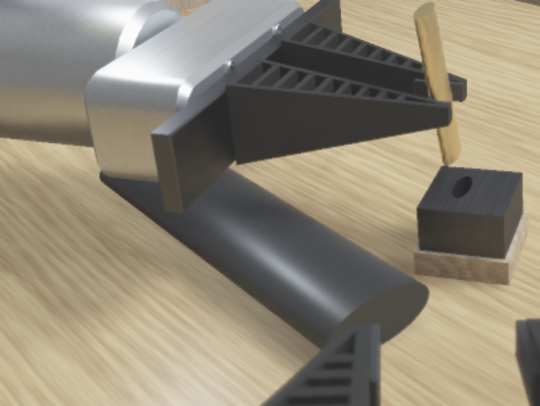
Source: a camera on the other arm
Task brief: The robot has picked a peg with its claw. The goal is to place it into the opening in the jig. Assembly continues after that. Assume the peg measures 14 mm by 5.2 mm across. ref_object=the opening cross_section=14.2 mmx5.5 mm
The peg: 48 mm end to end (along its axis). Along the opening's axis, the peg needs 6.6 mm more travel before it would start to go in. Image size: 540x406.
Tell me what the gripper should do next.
Swing the peg's tail end 7.2° right, pivoting on its bottom. Shift the peg 2.7 mm right and 8.9 mm to the near side. Then push it straight in.
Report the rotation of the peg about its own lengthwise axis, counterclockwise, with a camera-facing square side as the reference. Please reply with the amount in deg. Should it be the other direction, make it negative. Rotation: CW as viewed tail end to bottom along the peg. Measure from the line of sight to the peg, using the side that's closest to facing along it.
-19.2
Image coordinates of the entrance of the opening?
x=462, y=186
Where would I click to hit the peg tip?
x=452, y=154
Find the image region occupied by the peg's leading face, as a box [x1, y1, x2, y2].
[442, 144, 461, 165]
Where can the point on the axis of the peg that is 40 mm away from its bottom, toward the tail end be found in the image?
x=428, y=34
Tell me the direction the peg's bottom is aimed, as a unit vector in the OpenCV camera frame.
[0.18, 0.87, 0.45]
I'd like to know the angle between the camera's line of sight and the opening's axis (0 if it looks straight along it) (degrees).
61.6°
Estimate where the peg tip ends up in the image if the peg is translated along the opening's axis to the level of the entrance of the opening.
x=452, y=173
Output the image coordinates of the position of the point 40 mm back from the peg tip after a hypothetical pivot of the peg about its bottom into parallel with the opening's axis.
x=445, y=32
